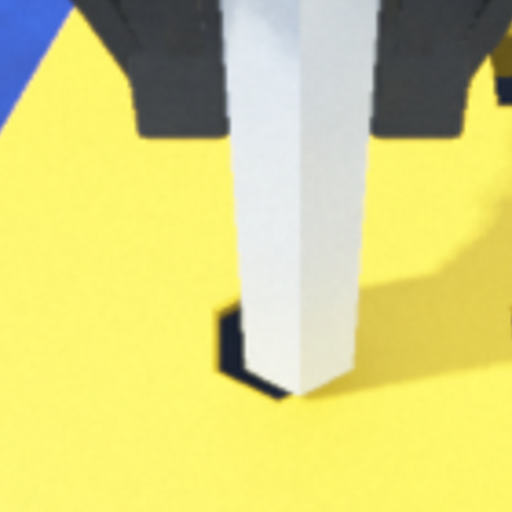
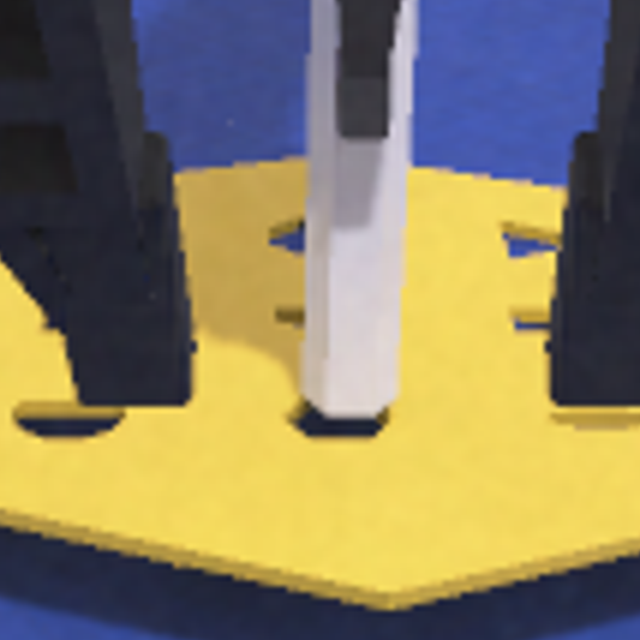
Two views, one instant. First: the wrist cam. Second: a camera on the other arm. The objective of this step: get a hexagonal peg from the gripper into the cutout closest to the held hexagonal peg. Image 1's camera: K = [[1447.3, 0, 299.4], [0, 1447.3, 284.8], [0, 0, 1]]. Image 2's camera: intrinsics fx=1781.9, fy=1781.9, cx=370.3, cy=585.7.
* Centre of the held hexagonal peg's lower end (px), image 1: (299, 341)
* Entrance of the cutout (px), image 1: (277, 337)
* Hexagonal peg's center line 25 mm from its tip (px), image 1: (299, 236)
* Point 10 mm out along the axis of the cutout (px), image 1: (275, 299)
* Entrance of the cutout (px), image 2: (338, 416)
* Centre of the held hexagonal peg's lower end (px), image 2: (349, 396)
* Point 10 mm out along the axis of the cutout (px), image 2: (340, 360)
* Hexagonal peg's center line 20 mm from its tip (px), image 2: (353, 283)
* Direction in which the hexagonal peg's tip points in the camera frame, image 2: [-0.04, 0.85, 0.53]
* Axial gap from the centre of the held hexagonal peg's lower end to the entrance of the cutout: 2.2 mm
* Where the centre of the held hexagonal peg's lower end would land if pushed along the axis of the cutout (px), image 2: (349, 408)
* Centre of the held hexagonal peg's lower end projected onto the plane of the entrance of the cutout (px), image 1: (299, 349)
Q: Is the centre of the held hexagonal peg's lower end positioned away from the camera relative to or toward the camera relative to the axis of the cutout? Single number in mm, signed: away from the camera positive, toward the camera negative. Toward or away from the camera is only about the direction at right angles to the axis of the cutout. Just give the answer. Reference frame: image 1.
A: -1.9
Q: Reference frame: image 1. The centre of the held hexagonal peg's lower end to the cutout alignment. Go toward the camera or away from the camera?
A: Away
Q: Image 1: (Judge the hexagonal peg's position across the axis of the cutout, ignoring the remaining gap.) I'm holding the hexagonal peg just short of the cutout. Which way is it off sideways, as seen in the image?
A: Right.
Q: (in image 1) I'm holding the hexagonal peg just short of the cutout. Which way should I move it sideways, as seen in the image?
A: Left.
